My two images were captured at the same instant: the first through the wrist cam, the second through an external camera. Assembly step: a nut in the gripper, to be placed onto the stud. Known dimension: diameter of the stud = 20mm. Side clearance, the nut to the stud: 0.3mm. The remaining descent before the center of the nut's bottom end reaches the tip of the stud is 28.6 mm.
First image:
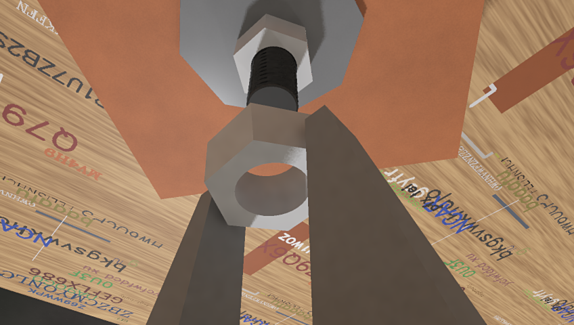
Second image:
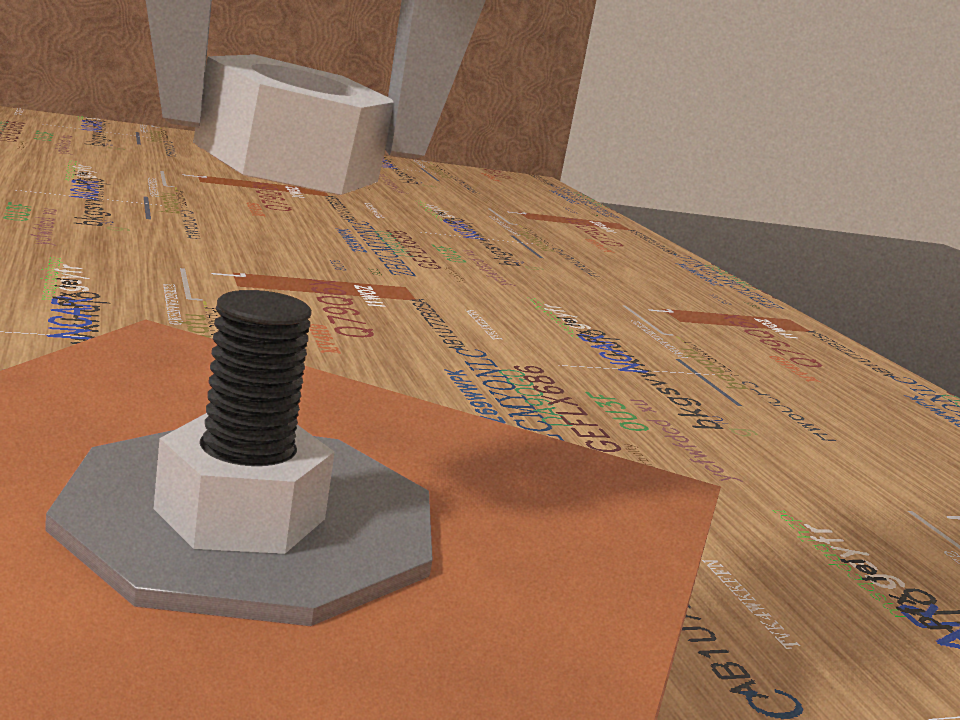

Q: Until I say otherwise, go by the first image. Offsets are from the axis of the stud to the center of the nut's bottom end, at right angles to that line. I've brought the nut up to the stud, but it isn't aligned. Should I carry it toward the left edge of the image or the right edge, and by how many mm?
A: The right edge, 0.7 mm
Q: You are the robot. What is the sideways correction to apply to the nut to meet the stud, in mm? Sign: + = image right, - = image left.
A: +0.7 mm
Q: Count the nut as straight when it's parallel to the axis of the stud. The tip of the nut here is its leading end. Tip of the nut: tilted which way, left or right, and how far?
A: 6° to the left
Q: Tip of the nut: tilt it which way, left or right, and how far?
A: 6° to the right
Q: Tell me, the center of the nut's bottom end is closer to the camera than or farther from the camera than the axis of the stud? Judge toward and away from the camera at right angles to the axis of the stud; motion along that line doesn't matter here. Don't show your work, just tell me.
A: Closer
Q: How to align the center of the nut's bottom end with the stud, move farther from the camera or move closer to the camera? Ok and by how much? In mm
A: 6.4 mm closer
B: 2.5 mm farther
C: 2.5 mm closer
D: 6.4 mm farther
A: B
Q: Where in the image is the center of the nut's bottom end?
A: [268, 151]
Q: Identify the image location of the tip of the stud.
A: [272, 108]
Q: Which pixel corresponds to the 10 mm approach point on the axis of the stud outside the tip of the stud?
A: [271, 123]
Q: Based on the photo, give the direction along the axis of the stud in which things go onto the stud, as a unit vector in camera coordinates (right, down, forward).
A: [-0.01, -0.66, 0.75]
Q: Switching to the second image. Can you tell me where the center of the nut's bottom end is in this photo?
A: [287, 164]
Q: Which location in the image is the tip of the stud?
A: [265, 303]
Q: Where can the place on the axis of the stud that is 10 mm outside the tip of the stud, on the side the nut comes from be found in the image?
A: [270, 256]
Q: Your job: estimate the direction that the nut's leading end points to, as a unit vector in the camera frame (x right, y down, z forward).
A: [-0.26, 0.89, 0.36]
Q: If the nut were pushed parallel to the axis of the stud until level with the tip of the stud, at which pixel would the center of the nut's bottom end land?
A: [271, 300]
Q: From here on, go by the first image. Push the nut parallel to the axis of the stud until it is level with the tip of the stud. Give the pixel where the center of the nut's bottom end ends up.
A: [270, 102]
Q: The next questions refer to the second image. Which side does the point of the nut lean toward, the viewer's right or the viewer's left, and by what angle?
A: The viewer's left, 5°
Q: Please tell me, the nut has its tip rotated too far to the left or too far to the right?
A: Too far to the left.
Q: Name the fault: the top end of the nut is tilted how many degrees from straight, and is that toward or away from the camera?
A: 4 degrees toward the camera
